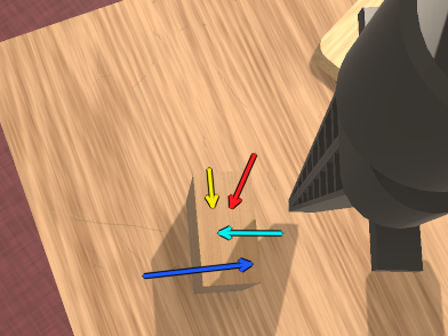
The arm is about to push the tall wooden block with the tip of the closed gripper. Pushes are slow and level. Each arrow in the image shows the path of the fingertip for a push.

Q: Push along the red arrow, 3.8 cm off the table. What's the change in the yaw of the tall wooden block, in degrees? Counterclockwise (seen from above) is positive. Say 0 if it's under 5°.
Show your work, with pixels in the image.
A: The push goes from [254, 155] to [231, 206].
In the image, it goes mostly down.
The center of mass is at [219, 237].
The push's line passes through the center of mass.
Pushing down, through the center of mass, slides it with almost no turn.
Answer: 0
